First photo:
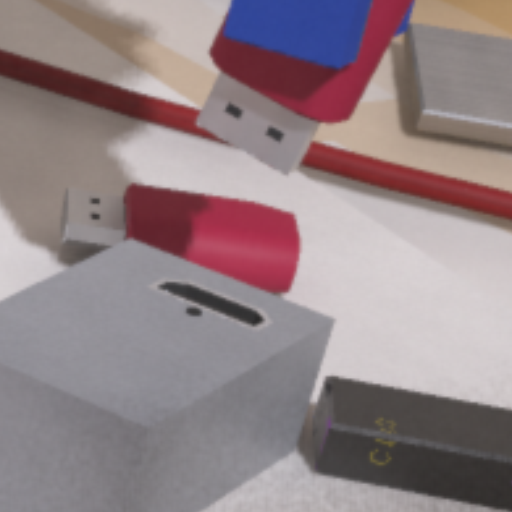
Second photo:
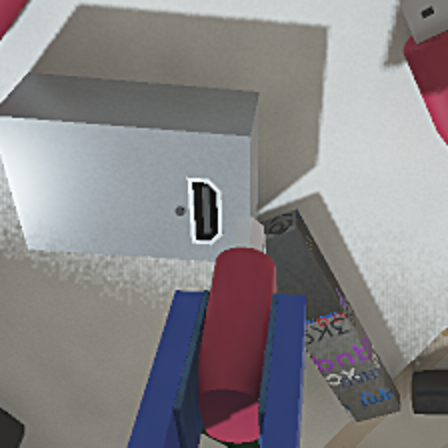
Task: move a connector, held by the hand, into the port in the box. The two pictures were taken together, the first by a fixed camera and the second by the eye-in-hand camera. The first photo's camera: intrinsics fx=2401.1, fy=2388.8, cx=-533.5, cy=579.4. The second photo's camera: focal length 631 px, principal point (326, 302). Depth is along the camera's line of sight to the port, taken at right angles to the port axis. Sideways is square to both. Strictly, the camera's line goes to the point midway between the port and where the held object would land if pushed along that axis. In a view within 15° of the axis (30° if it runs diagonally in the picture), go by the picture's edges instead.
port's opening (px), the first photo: (213, 302)
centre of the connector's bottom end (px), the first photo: (247, 146)
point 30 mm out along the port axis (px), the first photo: (274, 83)
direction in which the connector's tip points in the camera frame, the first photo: [-0.22, 0.74, 0.64]
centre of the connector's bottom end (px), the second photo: (252, 243)
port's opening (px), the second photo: (205, 212)
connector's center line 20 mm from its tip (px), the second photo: (241, 337)
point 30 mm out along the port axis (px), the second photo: (180, 313)
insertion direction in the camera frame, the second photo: [0.00, -0.67, 0.74]
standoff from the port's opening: 17.0 mm
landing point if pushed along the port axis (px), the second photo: (260, 192)
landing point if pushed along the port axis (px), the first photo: (215, 264)
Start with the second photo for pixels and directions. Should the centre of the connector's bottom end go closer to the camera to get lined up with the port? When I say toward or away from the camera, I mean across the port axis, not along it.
no
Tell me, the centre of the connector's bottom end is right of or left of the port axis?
right
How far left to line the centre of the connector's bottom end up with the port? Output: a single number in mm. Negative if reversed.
9.8
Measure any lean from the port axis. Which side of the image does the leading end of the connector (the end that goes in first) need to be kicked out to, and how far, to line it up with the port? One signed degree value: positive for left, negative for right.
-2°
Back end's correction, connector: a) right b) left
b
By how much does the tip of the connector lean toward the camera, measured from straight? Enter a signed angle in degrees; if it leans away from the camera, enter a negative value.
11°
